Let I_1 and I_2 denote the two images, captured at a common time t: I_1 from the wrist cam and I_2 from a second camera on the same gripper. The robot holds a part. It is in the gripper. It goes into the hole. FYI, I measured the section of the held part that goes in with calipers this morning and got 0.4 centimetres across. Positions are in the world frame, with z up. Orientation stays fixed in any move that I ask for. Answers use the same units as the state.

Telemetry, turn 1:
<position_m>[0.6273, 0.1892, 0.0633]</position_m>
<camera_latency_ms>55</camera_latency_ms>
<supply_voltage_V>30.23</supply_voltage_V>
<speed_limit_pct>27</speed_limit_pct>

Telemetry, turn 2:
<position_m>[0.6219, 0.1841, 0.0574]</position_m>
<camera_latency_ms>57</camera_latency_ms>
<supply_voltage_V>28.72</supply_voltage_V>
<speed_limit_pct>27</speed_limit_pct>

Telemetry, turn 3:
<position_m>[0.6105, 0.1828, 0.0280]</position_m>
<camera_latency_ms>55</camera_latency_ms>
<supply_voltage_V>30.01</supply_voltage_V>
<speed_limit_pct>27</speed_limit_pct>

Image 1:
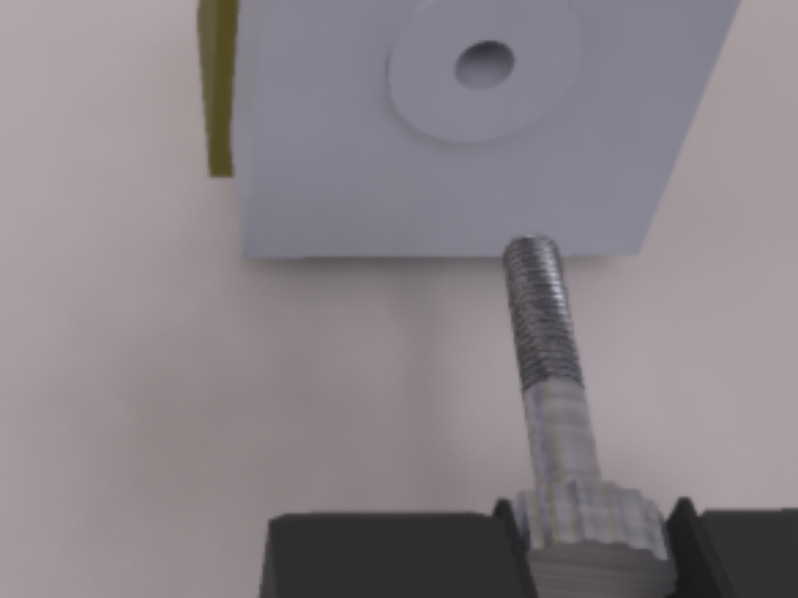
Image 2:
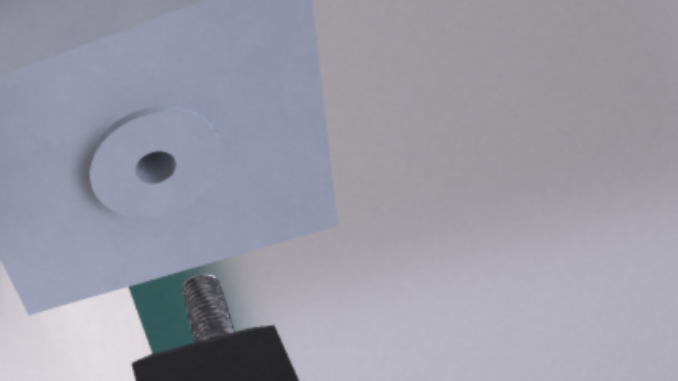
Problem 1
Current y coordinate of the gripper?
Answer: 0.1828 m

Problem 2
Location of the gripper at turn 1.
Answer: [0.6273, 0.1892, 0.0633]
